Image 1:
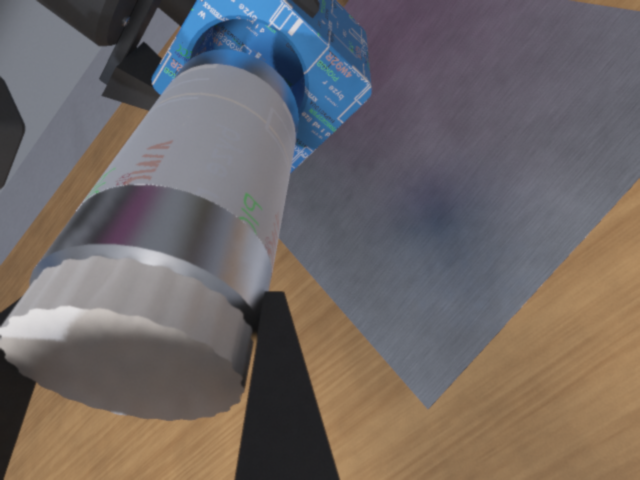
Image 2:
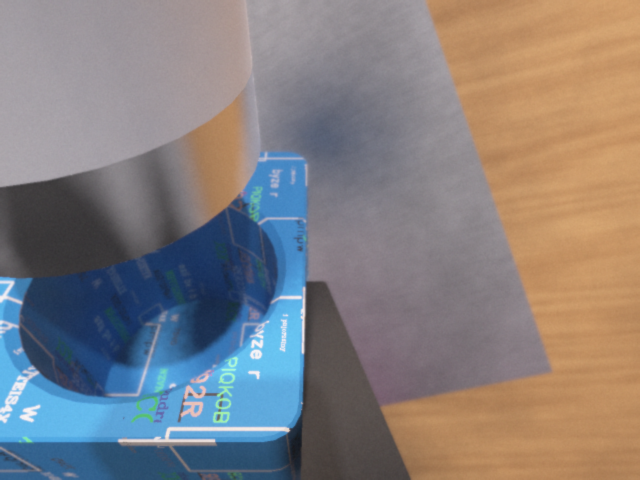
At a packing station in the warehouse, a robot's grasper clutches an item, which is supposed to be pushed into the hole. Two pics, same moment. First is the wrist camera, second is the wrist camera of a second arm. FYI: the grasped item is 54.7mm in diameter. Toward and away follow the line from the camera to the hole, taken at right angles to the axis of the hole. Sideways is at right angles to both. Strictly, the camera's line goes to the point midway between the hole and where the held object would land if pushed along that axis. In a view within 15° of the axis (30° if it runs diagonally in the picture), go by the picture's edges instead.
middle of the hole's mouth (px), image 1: (246, 84)
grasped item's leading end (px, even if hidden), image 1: (236, 113)
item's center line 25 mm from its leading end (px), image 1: (223, 144)
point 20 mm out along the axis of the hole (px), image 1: (238, 103)
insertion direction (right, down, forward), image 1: [0.06, -0.71, 0.70]
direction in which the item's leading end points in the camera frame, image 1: [0.06, -0.71, 0.70]
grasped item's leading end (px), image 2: (105, 163)
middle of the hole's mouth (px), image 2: (153, 271)
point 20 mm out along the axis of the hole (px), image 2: (123, 204)
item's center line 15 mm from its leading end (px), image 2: (68, 79)
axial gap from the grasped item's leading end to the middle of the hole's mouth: 0.0288 m
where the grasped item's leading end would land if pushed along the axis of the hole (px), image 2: (153, 269)
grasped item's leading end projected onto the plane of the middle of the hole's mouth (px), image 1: (247, 84)

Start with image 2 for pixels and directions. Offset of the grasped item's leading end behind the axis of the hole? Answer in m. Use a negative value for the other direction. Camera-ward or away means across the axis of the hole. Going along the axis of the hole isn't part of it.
+0.0006

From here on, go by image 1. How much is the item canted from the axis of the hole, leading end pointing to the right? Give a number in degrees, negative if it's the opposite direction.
0
